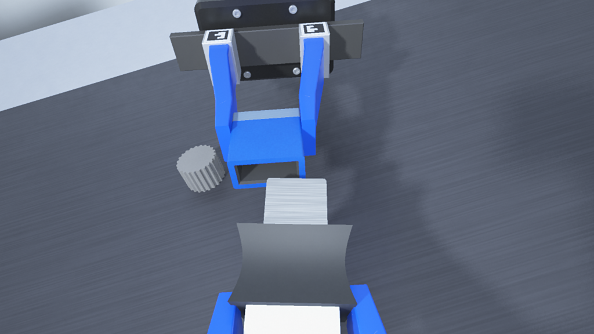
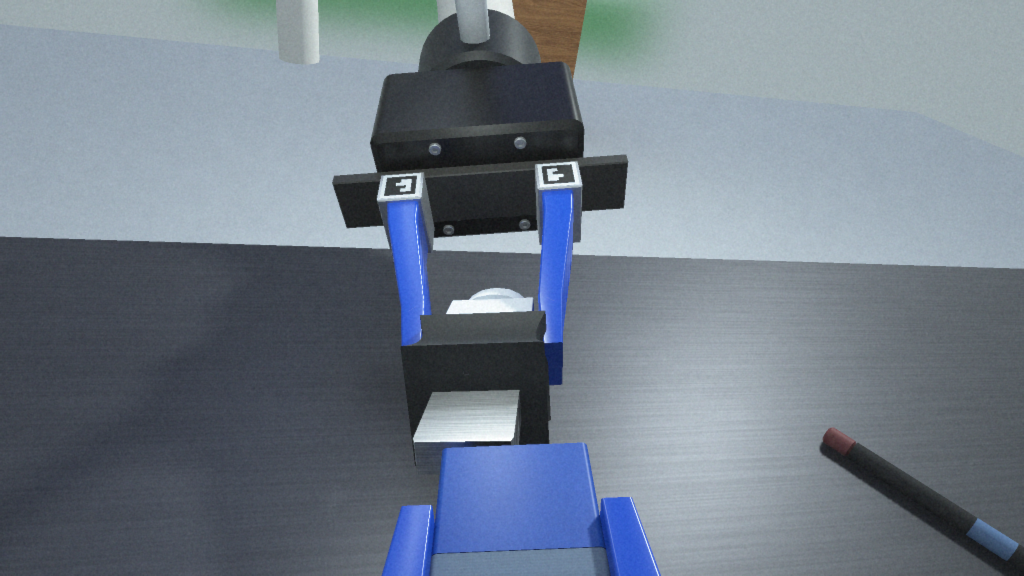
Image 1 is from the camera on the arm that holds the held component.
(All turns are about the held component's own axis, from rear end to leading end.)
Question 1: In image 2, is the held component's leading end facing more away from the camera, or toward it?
Toward
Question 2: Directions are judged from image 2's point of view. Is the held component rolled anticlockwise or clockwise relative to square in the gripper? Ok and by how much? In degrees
Clockwise, 1°
